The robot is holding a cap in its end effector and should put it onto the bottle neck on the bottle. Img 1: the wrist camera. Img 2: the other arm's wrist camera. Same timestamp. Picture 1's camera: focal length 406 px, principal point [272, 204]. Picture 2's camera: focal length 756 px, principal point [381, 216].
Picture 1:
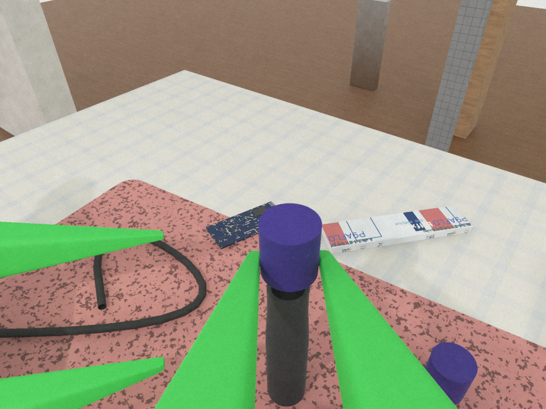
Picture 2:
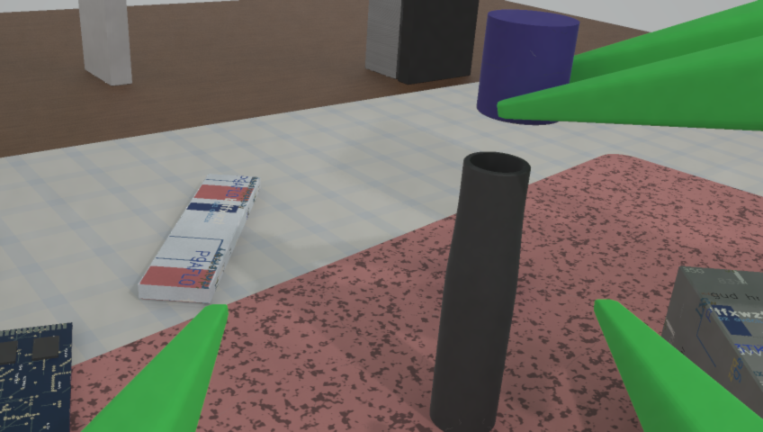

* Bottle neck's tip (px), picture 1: [288, 286]
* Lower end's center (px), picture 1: [289, 269]
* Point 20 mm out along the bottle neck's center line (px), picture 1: [288, 255]
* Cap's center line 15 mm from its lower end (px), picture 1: [289, 244]
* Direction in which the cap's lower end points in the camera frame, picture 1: [0.01, 0.78, 0.62]
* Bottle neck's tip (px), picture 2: [497, 162]
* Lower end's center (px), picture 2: [519, 112]
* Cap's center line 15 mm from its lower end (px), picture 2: [527, 59]
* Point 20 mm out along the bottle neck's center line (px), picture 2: [506, 96]
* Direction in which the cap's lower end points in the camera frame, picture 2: [-0.07, 0.91, 0.41]
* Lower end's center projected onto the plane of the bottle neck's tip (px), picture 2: [511, 164]
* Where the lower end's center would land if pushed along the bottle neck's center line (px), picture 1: [288, 293]
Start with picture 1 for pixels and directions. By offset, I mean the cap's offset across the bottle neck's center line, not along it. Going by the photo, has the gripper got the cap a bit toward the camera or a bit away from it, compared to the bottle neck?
A bit toward the camera, 4 mm.
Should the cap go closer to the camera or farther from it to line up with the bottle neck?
Farther
